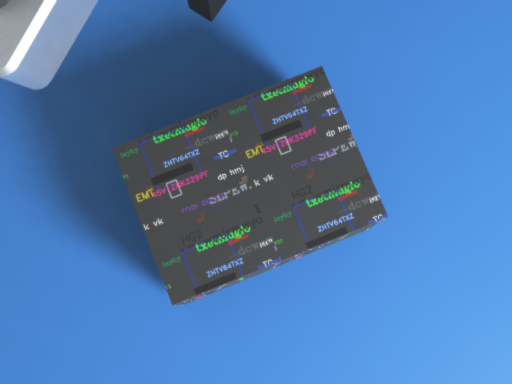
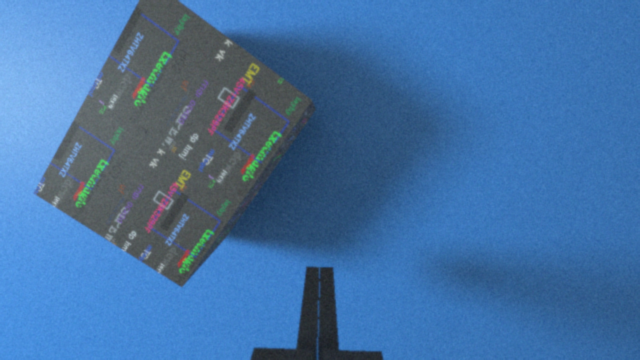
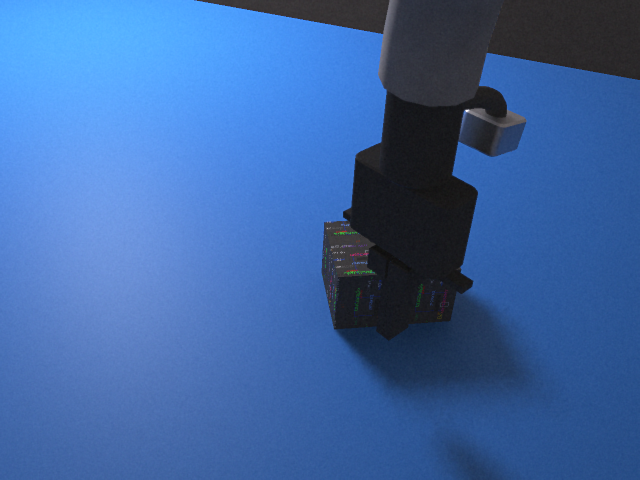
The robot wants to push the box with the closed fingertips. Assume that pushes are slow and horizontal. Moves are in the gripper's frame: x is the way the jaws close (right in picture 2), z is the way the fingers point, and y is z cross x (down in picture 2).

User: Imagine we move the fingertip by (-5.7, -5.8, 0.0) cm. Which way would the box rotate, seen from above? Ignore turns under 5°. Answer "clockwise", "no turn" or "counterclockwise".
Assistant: no turn

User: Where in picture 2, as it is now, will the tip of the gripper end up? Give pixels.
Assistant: (193, 163)

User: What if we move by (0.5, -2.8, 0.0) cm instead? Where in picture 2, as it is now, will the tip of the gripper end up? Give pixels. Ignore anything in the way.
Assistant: (330, 231)

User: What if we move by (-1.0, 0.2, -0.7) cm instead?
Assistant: (297, 298)

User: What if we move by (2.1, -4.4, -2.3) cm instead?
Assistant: (378, 212)
